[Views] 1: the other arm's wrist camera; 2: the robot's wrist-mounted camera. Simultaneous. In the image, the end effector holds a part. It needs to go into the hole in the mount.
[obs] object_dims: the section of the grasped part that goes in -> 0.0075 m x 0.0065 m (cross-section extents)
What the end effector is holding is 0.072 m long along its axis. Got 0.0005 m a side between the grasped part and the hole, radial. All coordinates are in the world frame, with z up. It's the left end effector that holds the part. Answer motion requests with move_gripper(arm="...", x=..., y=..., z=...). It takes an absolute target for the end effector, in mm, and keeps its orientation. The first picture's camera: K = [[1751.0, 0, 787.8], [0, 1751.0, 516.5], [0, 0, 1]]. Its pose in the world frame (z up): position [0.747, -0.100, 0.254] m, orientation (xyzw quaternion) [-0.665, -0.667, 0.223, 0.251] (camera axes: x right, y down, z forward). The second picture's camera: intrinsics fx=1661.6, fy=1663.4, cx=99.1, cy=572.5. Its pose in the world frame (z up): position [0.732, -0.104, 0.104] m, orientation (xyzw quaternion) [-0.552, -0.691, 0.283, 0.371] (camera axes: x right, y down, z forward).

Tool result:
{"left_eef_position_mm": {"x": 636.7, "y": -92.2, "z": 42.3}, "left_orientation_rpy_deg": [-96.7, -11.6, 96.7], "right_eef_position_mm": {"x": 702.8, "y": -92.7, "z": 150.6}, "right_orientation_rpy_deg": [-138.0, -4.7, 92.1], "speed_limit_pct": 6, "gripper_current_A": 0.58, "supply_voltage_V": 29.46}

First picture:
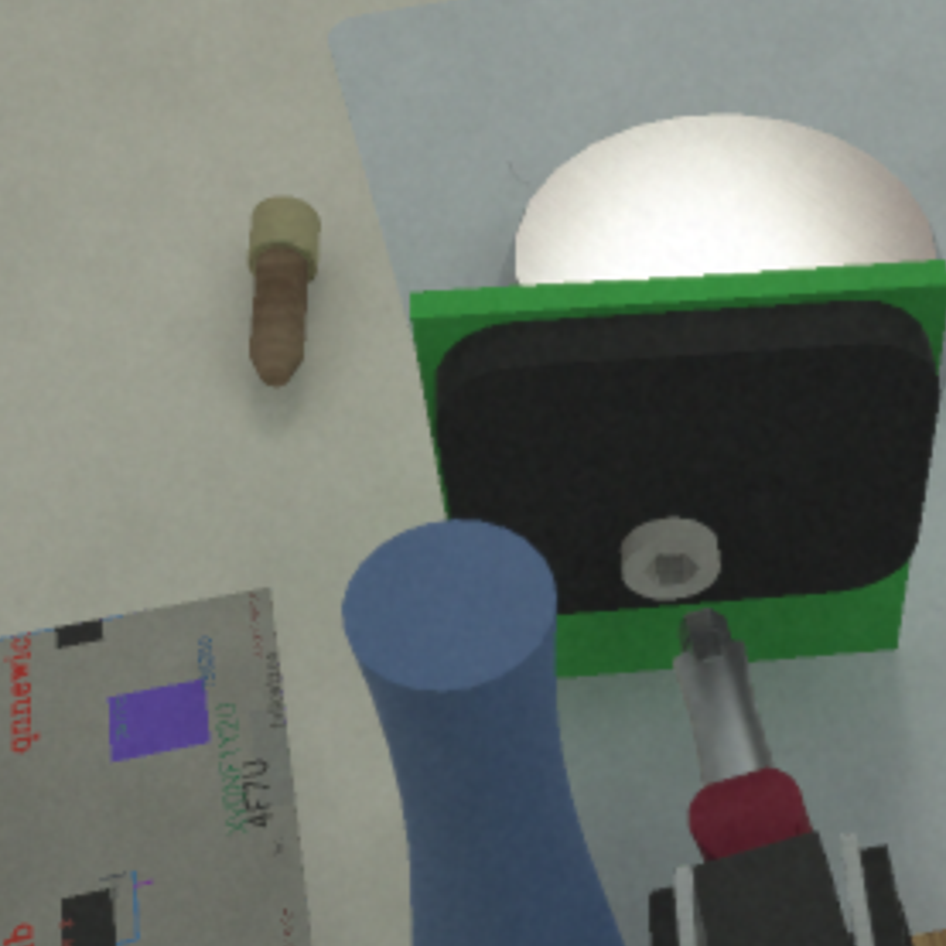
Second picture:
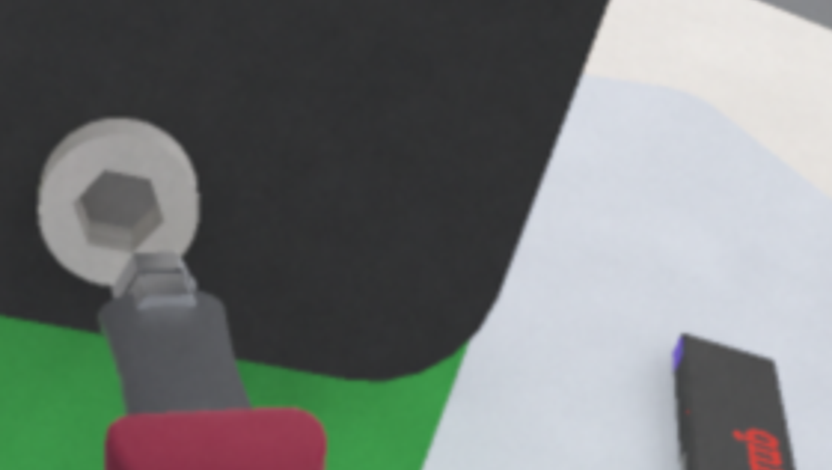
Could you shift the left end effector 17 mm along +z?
move_gripper(arm="left", x=636.7, y=-92.2, z=59.3)
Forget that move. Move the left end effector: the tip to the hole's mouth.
move_gripper(arm="left", x=629.2, y=-96.8, z=45.0)
